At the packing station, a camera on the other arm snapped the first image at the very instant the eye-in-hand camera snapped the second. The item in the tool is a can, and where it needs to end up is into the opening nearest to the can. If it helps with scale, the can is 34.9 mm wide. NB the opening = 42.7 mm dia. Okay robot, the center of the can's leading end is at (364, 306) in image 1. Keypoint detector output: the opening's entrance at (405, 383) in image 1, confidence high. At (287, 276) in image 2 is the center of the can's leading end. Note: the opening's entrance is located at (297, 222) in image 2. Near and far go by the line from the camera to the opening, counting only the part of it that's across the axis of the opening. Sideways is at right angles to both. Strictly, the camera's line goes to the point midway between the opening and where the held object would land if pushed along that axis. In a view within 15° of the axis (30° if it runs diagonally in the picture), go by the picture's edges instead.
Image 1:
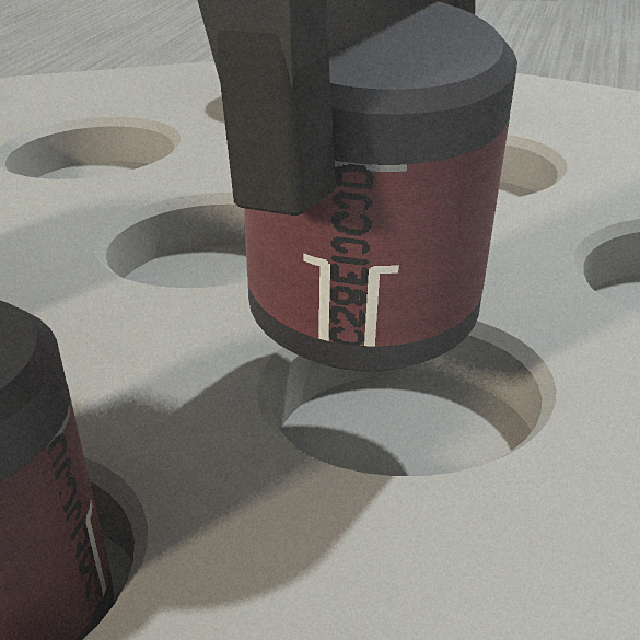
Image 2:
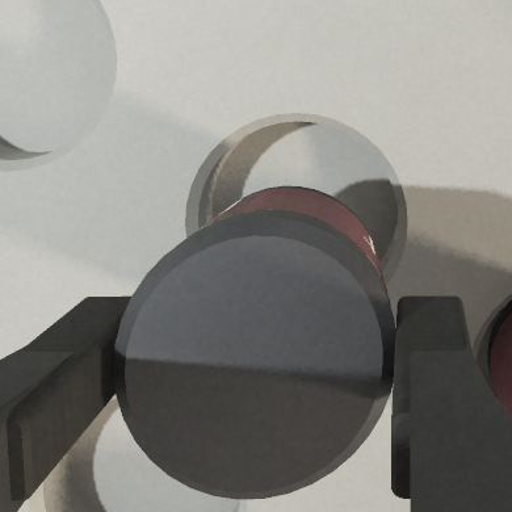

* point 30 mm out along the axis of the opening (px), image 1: (406, 203)
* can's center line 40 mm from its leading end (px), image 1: (378, 47)
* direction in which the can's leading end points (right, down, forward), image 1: [-0.04, 0.75, 0.66]
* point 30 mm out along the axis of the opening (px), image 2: (265, 276)
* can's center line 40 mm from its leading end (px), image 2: (258, 358)
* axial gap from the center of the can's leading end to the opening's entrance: 12.3 mm
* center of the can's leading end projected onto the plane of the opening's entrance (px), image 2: (298, 254)
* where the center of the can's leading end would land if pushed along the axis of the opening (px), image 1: (365, 374)
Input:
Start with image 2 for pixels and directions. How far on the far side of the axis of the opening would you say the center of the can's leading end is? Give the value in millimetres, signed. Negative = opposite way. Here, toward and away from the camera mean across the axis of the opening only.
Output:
5.9
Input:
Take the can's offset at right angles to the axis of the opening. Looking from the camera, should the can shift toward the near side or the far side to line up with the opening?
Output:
Near side
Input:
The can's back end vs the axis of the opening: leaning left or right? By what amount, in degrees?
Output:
right, 1.5 degrees
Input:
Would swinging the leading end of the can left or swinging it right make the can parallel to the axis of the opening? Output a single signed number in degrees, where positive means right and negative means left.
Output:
1.5
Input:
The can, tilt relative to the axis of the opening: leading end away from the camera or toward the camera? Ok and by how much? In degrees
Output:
away, 8.4 degrees
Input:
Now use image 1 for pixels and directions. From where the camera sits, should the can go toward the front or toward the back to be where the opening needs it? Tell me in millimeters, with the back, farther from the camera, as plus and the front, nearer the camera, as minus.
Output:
-2.7 mm
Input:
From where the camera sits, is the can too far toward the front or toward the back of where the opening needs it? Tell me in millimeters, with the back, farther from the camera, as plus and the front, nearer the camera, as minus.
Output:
+2.7 mm
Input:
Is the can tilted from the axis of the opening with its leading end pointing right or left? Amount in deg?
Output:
left, 3.8 degrees
